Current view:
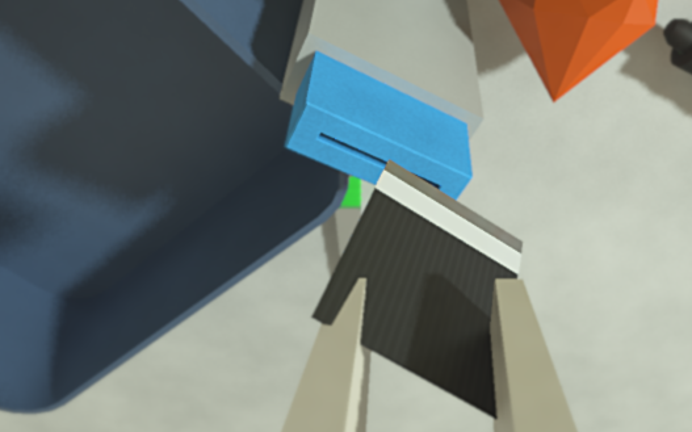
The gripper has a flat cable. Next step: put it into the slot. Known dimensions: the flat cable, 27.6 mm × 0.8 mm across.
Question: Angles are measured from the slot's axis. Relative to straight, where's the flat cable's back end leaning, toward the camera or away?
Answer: It's leaning toward the camera.

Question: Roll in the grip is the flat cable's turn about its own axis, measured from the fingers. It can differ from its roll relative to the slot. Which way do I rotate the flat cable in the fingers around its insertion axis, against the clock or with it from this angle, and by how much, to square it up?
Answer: Against the clock, 30°

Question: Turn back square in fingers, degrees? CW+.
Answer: -30°

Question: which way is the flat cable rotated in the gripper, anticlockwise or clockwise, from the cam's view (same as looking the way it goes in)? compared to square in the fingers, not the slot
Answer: clockwise

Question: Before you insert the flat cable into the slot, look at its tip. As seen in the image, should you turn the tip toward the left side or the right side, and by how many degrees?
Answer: The left side, 11 degrees

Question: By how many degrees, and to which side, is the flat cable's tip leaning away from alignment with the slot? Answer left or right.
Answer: 11 degrees, right

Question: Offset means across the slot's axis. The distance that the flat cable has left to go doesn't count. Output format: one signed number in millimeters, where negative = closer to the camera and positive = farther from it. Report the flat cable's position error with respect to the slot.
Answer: -11

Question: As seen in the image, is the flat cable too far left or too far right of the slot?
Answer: Too far right

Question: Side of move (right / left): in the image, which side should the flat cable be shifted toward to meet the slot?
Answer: Left

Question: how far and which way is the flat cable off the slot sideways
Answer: 14 mm right
